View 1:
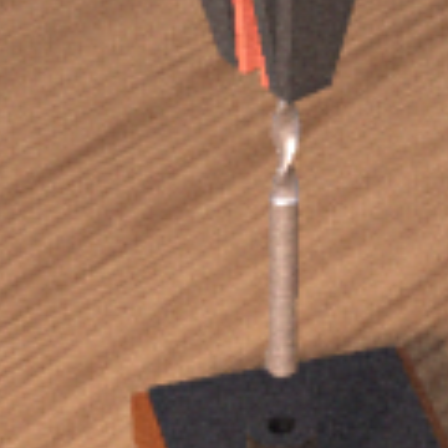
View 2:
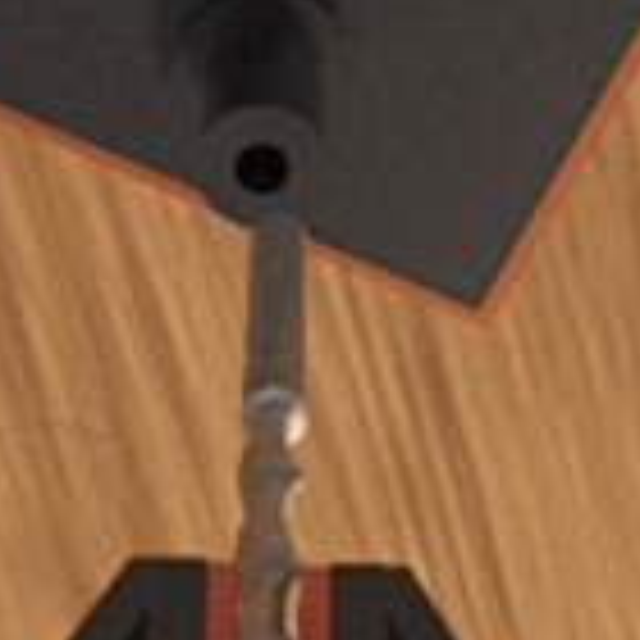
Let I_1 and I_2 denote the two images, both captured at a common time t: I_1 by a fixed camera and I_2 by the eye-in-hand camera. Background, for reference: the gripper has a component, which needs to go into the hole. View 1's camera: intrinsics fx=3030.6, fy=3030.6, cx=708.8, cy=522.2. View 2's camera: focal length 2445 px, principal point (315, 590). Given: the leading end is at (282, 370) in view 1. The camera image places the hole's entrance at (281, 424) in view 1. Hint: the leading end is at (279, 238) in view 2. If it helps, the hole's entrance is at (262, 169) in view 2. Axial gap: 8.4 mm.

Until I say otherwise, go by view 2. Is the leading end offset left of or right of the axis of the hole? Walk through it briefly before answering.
Leading end at (279, 238), hole at (262, 169)
Gap along the axis ≈ 8.4 mm
Pushed straight in, it lands at (281, 175)
Its miss has a component of 19.6 px right
Scale that way ≈ 17.46 px/mm
Offset = 19.6 / 17.46 = 1.1 mm
=> right
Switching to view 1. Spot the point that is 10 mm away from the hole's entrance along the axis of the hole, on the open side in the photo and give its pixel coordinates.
(277, 352)
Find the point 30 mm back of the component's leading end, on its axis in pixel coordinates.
(285, 131)
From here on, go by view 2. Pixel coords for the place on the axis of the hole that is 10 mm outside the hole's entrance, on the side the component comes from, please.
(258, 244)
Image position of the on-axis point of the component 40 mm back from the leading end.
(268, 615)
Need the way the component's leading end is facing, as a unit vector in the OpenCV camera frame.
[0.00, -0.51, 0.86]
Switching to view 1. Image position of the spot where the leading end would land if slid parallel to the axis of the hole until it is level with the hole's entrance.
(284, 431)
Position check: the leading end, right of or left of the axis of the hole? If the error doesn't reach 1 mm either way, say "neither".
neither
